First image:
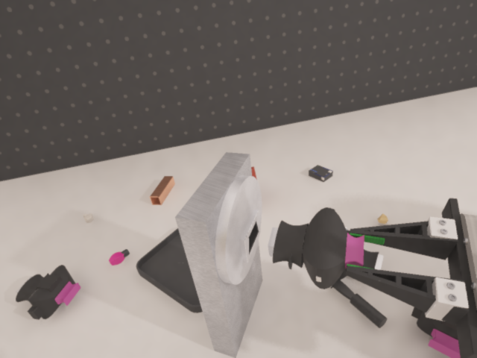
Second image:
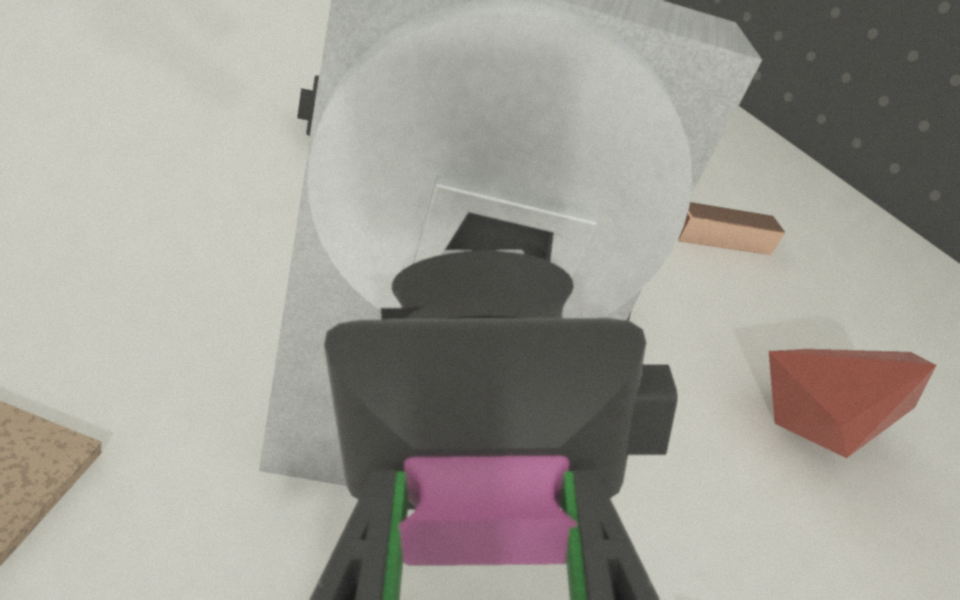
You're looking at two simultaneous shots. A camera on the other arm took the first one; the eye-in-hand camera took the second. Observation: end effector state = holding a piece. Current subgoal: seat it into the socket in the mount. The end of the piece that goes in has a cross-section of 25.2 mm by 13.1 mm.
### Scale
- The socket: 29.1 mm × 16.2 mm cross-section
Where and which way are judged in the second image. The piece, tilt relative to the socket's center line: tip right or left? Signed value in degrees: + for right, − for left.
-1

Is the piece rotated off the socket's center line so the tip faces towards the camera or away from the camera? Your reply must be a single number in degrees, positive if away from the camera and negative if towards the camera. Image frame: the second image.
2

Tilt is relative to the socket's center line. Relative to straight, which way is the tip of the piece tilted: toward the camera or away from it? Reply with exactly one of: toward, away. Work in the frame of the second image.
away

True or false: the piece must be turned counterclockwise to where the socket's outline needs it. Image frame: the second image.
False

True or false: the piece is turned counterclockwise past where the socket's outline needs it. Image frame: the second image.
True

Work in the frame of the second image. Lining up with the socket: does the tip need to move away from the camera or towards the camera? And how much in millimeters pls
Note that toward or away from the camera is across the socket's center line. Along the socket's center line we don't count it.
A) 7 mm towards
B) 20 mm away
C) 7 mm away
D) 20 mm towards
C
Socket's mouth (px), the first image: (253, 235)
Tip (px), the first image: (271, 240)
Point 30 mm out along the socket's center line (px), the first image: (284, 241)
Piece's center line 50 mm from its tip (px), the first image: (329, 248)
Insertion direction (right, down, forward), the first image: [-0.93, -0.10, 0.34]
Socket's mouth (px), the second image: (501, 249)
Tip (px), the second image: (482, 272)
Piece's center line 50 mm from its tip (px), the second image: (485, 423)
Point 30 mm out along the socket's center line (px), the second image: (503, 324)
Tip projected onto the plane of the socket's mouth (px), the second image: (482, 226)
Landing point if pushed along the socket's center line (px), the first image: (250, 236)

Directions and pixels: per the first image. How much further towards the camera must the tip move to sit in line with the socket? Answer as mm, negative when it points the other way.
-9
